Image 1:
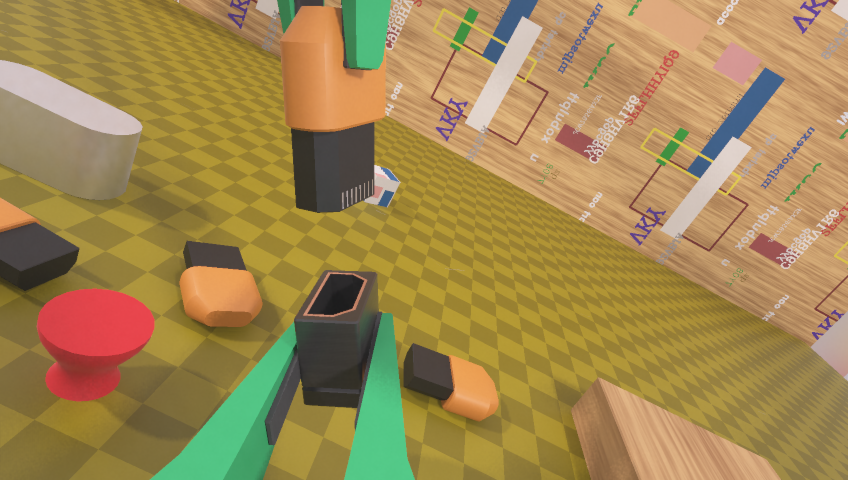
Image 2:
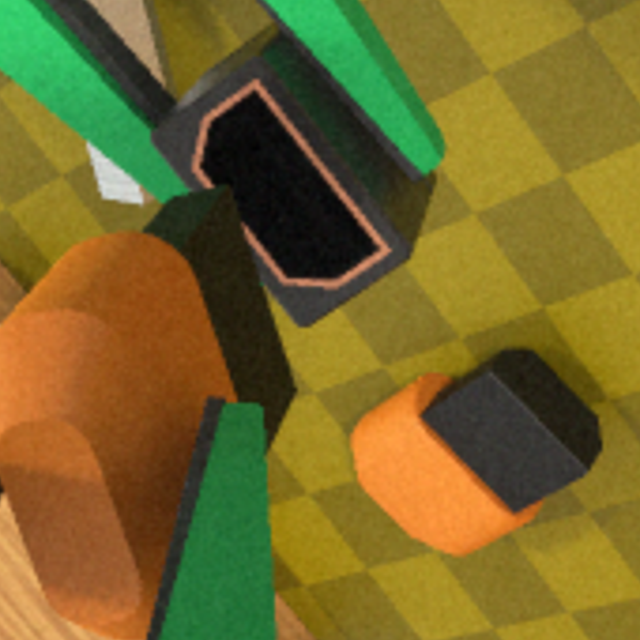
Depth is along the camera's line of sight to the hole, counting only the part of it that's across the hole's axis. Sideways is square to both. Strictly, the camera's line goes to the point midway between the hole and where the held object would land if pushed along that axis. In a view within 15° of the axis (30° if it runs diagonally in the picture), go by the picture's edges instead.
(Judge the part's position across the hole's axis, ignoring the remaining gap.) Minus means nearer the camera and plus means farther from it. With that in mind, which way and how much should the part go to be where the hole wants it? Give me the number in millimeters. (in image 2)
-1.9 mm
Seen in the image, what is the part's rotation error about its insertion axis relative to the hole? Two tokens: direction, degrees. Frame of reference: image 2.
clockwise 21
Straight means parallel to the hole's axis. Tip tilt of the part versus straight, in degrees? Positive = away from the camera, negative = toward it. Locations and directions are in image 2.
-2°
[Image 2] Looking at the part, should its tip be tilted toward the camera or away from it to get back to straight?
away
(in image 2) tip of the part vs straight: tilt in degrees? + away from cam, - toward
-2°
